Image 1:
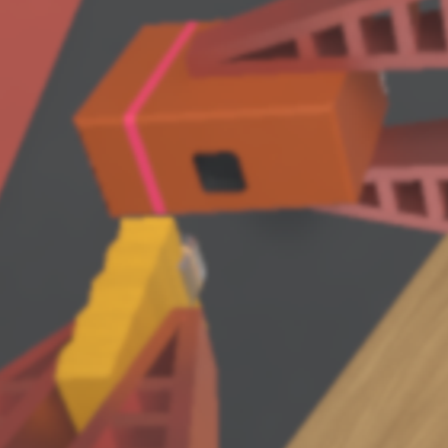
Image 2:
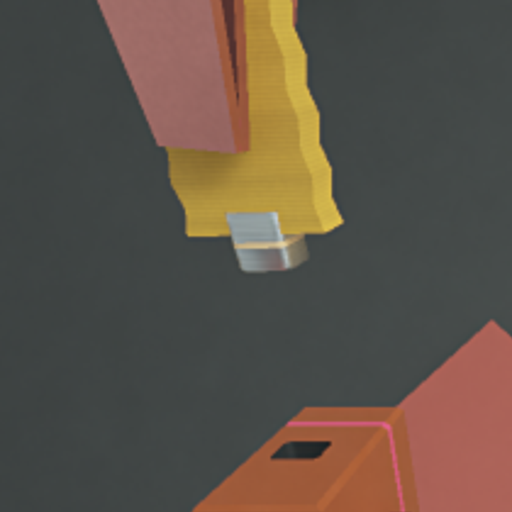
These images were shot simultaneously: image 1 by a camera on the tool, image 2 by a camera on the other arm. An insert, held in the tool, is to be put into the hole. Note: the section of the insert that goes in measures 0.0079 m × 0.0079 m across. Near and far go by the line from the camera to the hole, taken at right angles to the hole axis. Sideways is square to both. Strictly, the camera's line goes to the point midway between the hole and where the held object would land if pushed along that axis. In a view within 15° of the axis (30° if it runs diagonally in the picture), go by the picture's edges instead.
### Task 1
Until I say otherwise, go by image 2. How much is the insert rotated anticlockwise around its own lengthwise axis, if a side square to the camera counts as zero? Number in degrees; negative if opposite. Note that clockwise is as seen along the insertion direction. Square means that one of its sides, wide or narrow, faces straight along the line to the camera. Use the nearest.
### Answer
-27
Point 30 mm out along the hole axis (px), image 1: [168, 273]
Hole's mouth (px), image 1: [219, 172]
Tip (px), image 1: [174, 256]
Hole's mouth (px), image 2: [301, 450]
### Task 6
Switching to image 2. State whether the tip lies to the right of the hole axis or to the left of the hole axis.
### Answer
Right
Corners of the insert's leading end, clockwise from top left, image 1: [139, 235], [194, 233], [207, 276], [154, 279]
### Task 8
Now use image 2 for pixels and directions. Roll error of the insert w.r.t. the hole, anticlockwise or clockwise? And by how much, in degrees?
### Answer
3° clockwise
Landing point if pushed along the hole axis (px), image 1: [225, 156]
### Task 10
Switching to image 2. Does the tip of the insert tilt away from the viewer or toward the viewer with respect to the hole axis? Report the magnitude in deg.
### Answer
2° away
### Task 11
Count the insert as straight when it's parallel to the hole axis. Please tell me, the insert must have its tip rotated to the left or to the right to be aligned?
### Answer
To the left.
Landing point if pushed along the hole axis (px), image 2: [315, 454]
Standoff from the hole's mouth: 30.2 mm
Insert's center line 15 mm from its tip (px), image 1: [149, 319]
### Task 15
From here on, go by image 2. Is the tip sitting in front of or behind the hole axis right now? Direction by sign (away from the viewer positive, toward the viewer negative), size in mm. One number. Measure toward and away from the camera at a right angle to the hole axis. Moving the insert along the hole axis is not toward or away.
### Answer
-2.8
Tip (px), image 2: [276, 264]
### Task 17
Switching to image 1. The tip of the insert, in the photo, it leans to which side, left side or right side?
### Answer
left
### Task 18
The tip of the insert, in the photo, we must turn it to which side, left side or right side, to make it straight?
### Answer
right
